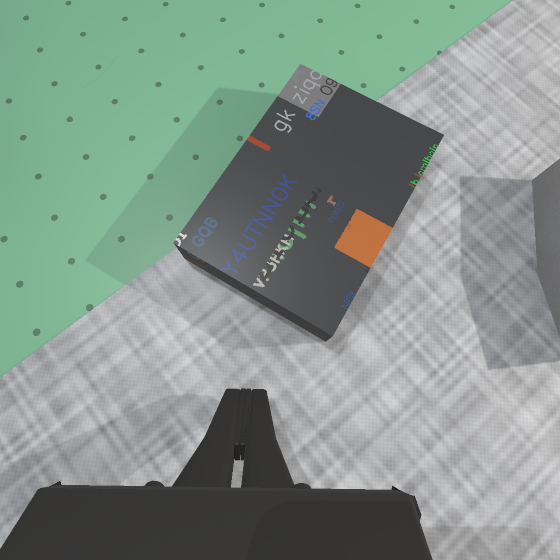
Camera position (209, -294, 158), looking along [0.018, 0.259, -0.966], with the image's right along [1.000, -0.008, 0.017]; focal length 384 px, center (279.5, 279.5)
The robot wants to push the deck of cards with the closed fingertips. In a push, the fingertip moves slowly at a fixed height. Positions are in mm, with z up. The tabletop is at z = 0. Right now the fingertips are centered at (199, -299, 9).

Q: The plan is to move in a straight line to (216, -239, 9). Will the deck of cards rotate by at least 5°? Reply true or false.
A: false

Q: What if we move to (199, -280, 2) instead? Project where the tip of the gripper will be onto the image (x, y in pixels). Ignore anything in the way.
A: (248, 348)

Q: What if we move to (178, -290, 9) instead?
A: (192, 371)

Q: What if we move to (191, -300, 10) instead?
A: (225, 398)

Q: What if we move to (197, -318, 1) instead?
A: (242, 448)

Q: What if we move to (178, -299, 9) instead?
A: (189, 396)
